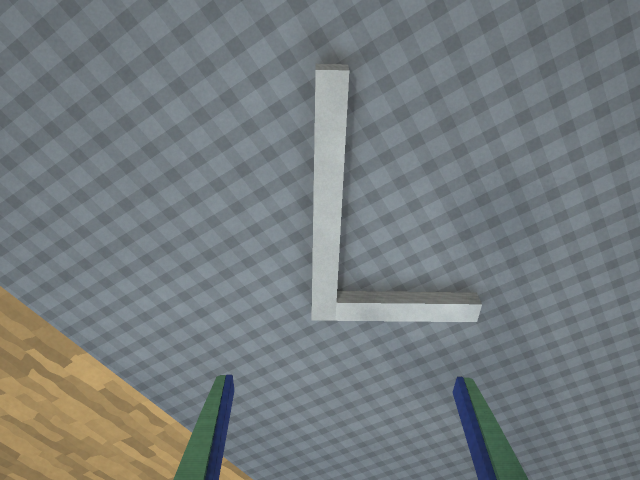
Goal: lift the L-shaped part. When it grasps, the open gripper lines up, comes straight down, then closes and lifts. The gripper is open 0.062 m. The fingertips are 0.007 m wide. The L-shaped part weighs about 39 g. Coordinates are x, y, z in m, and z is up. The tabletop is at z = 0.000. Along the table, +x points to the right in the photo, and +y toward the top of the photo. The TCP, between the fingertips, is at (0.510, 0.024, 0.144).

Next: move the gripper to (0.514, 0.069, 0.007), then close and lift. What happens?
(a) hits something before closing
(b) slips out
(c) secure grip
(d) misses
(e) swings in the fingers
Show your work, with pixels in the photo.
Open fingertips: (276, 82) and (407, 85)
Their height above the table: 0.007 m
Way in: clear.
The fingers overlap it by 0.005 m from their tips.
Width at the pads: 0.015 m
Once gripped, the pads press on it head-on.
Weight: about 39 g
Center of mass: (359, 250), 0.099 m horizontally from the middle of where it's gripped
The pads can hold that.
Answer: c

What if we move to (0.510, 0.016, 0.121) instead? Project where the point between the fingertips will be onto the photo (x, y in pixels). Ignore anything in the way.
(340, 342)
